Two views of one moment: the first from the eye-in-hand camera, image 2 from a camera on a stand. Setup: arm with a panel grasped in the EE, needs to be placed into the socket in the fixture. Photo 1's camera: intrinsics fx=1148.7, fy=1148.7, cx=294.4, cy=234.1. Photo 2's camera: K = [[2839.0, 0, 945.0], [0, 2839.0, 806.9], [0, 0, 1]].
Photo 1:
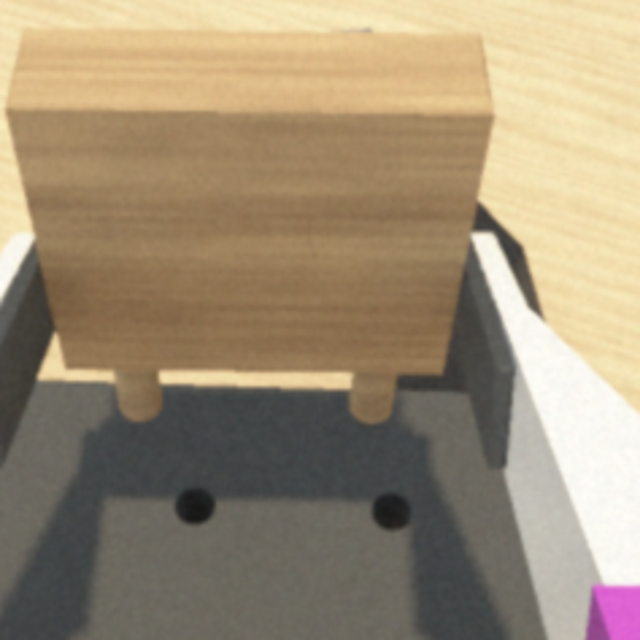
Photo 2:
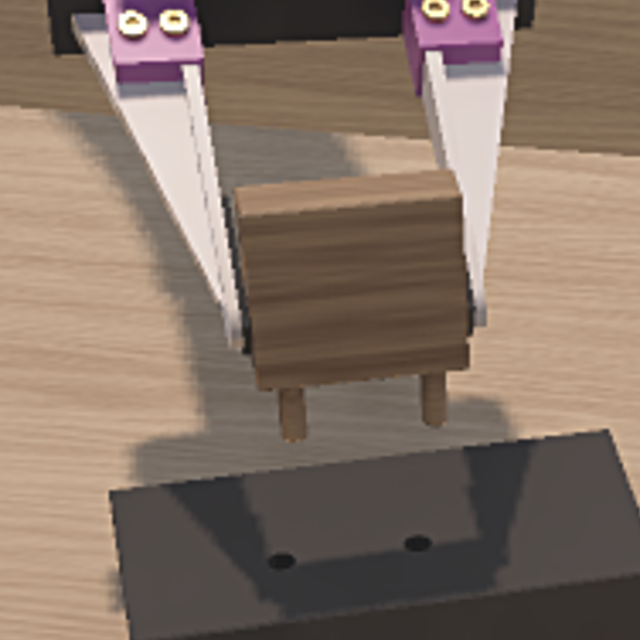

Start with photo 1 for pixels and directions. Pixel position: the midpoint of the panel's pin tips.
(256, 406)
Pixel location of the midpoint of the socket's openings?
(293, 509)
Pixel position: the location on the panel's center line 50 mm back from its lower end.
(252, 101)
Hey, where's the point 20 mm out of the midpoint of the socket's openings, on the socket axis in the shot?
(299, 439)
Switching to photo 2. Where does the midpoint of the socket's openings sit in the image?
(350, 552)
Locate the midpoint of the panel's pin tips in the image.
(365, 429)
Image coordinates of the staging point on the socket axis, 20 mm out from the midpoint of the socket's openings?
(341, 471)
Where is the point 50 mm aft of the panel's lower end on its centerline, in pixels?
(349, 209)
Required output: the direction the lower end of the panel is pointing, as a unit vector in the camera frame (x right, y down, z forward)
[-0.08, 0.74, 0.67]
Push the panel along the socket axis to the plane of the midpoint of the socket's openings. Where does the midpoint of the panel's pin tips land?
(377, 547)
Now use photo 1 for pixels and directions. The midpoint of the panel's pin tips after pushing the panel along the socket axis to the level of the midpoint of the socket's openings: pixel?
(253, 511)
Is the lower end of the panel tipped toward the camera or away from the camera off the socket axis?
toward
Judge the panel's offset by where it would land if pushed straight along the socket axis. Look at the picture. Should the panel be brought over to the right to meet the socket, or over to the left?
right
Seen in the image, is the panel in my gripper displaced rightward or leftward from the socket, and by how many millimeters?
Leftward, 5.6 mm
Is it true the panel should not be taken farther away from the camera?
No
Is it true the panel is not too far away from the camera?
Yes
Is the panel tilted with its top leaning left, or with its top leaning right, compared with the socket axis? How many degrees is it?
left, 1°
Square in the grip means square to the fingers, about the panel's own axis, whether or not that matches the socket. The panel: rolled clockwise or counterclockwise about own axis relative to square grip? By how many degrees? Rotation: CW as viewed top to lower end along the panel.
0°
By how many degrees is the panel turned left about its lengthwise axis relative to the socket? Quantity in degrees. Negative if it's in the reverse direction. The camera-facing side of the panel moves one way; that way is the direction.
-1
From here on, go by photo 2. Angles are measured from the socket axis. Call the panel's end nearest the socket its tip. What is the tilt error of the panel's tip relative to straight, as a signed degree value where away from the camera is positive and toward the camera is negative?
+2°
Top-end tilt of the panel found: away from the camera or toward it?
The top end is tilted 2° toward the camera.
